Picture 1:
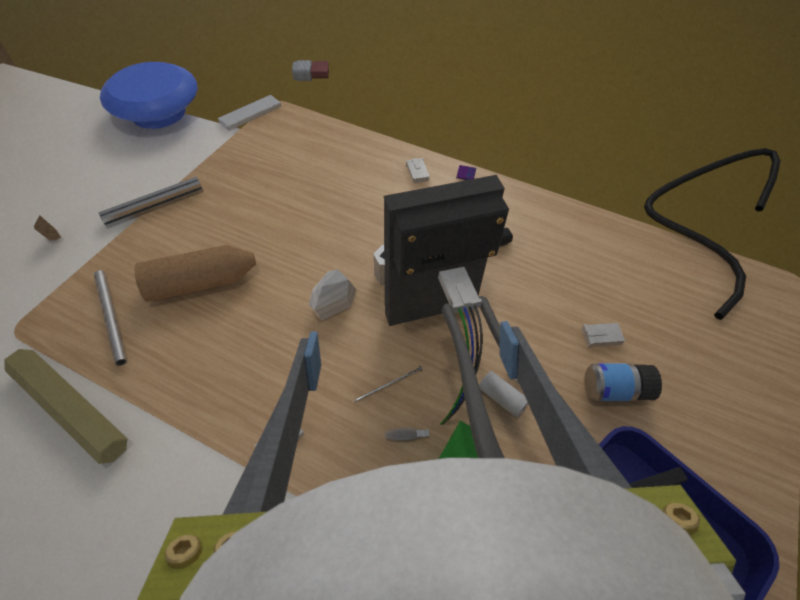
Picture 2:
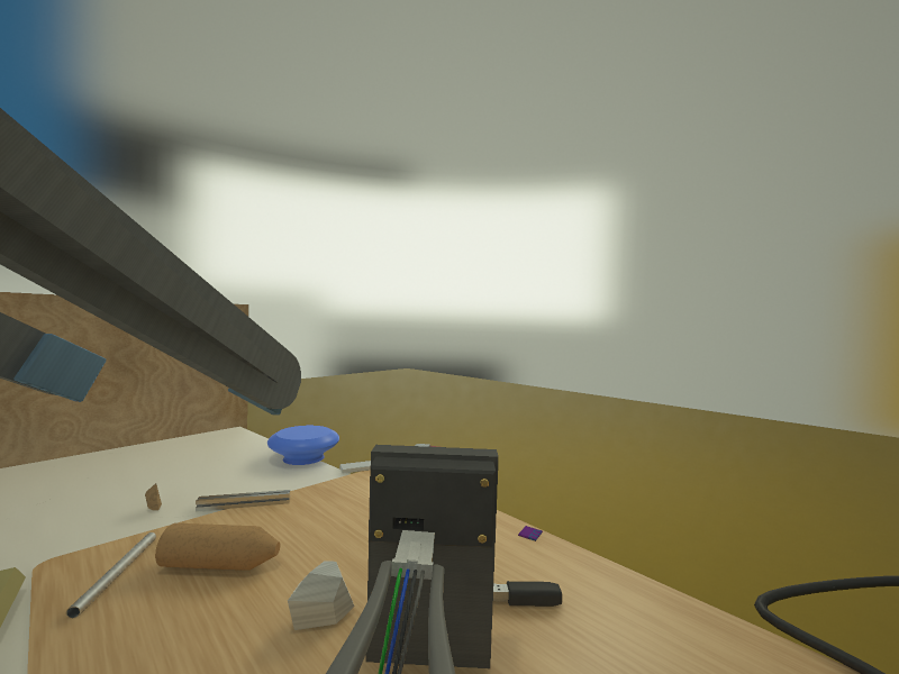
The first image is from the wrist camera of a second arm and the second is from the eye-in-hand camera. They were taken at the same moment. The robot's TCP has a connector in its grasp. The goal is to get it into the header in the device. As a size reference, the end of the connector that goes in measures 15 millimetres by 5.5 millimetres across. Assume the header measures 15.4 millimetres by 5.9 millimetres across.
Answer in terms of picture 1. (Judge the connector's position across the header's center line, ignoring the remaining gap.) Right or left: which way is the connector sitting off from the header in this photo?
right
